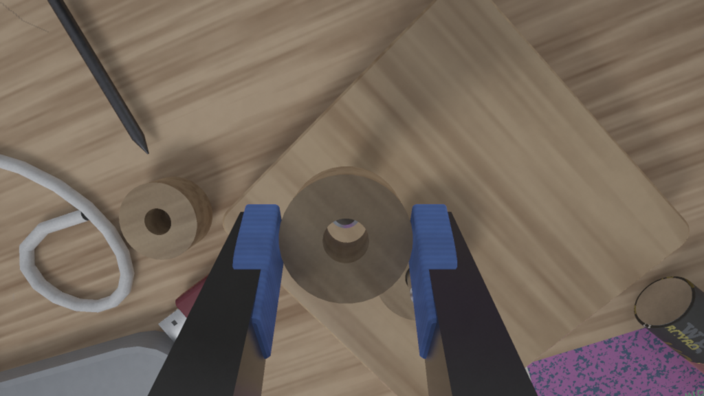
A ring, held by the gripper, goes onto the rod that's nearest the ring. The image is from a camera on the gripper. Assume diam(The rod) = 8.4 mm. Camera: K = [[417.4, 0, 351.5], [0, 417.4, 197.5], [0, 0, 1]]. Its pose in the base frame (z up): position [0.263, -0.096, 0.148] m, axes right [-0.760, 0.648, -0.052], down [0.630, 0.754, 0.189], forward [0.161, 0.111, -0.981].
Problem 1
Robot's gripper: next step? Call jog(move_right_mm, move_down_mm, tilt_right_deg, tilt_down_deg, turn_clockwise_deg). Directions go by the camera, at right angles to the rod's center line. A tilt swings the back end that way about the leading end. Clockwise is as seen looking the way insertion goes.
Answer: jog(-1.0, -0.4, -3, 0, 0)
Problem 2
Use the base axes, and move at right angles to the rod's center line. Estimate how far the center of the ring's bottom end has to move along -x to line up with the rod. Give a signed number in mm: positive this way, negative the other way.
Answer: -0.5
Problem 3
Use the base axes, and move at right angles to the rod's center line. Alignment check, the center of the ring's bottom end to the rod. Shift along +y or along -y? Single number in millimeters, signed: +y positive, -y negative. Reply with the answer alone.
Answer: -0.9
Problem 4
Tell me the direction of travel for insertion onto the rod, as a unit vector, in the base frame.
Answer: [0.00, 0.00, -1.00]
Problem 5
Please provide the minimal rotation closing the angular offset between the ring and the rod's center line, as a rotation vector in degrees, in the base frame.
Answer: [2, 2, 0]
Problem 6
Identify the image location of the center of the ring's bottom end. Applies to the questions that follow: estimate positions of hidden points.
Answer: [346, 223]
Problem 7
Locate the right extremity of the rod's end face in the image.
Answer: [356, 213]
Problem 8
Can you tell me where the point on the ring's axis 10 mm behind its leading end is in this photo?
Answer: [346, 235]
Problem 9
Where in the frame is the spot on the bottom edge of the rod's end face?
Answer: [344, 225]
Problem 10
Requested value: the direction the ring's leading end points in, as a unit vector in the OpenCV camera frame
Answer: [0.00, -0.19, 0.98]
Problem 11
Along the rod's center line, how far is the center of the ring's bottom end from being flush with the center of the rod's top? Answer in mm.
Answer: Unclear from nearly end-on: about 3 to 14 mm. A look from the side would settle it.
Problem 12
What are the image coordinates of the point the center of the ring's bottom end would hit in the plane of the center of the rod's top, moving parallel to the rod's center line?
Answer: [348, 215]
